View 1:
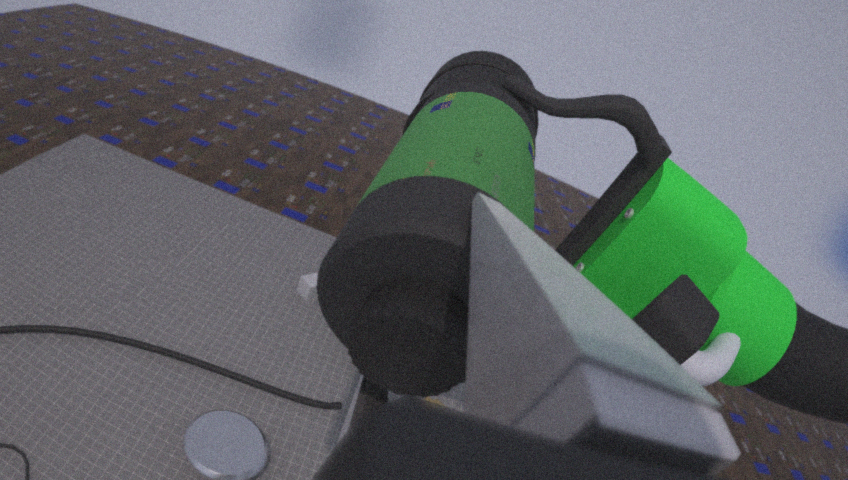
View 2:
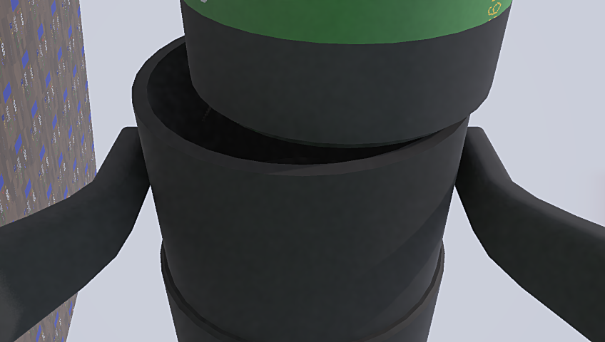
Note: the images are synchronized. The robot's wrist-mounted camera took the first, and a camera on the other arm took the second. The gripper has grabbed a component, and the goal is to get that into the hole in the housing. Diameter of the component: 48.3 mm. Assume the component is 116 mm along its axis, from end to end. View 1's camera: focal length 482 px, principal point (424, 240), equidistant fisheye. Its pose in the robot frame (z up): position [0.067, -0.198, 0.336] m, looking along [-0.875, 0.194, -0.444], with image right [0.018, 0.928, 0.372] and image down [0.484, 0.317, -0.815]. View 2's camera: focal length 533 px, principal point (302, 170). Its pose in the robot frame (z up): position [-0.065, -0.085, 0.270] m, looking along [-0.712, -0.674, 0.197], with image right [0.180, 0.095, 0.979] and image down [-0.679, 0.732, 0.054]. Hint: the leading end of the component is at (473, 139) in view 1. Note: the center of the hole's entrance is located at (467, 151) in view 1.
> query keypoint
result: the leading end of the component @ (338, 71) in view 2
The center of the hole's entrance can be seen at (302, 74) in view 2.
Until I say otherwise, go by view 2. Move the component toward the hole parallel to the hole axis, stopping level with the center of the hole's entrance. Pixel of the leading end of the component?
(338, 72)

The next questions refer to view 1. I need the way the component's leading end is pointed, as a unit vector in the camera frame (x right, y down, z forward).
[0.20, -0.55, 0.81]

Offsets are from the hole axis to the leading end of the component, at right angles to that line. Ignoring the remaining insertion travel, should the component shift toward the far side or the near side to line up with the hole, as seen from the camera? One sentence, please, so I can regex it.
It should shift toward the far side.

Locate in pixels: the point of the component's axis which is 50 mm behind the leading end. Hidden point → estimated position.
(455, 198)

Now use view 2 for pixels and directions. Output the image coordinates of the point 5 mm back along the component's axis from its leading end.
(340, 43)

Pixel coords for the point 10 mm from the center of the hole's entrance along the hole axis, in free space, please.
(302, 15)

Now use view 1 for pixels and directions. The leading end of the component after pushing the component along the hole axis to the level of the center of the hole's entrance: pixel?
(473, 139)

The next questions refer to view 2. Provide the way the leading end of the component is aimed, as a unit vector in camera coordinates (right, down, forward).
[0.00, 0.79, 0.61]
